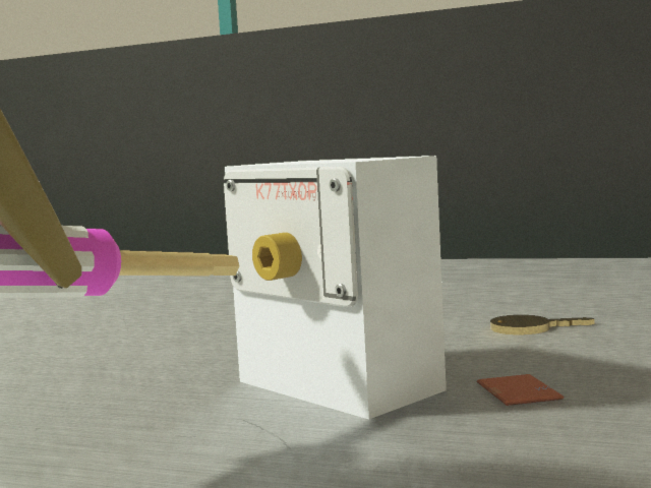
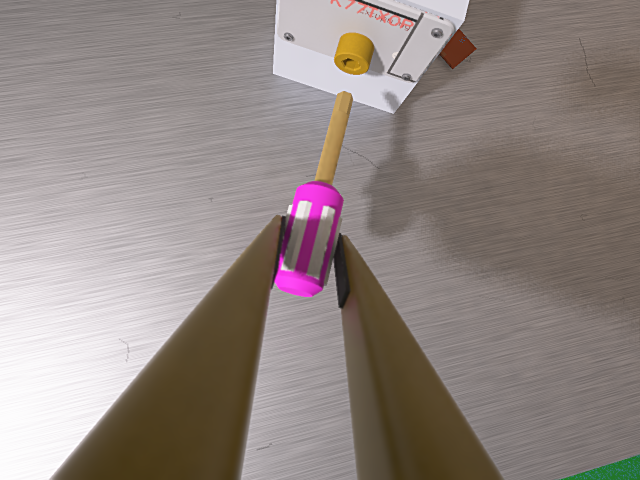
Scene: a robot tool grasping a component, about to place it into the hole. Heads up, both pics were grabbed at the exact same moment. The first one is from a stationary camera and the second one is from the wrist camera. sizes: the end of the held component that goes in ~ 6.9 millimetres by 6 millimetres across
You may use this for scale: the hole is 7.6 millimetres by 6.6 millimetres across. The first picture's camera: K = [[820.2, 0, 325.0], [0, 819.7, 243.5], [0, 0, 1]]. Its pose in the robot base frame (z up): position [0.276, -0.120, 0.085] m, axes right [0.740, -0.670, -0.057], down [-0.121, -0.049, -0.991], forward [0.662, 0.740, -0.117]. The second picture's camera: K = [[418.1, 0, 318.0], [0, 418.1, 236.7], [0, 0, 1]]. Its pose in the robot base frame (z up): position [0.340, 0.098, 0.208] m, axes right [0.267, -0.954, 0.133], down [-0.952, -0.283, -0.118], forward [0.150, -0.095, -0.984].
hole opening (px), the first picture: (265, 258)
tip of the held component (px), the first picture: (234, 265)
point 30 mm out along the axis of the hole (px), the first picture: (186, 271)
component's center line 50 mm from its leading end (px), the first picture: (84, 262)
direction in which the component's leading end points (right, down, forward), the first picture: [0.73, 0.03, 0.68]
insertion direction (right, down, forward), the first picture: [0.74, -0.12, 0.66]
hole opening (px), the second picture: (351, 64)
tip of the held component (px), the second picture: (345, 95)
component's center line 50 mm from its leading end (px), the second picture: (317, 207)
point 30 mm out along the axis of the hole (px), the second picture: (331, 131)
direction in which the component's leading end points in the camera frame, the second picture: [0.23, -0.93, 0.30]
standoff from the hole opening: 13.4 mm
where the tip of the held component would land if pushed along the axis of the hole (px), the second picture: (353, 66)
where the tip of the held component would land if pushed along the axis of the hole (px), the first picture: (267, 259)
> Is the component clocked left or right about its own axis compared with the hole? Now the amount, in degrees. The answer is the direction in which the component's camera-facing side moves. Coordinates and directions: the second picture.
right, 3°
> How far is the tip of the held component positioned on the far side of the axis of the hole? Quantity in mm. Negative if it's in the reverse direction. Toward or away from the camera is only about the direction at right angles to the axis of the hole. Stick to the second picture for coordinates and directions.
0.4
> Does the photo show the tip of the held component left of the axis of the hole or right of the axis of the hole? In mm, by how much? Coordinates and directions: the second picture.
right, 1.3 mm
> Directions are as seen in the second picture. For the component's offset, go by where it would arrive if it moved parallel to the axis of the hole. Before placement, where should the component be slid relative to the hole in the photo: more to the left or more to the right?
It should be slid more to the left.
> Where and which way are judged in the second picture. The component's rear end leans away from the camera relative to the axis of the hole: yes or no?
no
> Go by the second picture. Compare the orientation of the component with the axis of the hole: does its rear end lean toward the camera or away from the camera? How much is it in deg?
toward, 9°
